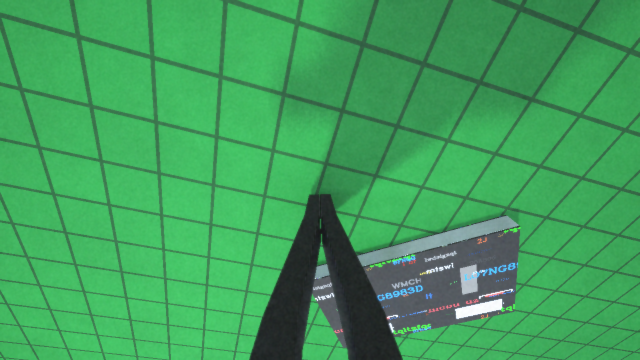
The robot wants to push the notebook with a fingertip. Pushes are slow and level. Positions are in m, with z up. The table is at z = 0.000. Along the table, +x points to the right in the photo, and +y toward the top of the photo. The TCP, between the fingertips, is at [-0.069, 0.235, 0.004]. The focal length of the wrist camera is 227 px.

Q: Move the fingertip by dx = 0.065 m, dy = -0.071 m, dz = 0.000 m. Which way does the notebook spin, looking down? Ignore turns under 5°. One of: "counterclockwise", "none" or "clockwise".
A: none

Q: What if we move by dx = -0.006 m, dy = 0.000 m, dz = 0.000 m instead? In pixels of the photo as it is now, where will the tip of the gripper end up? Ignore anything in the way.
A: [311, 207]
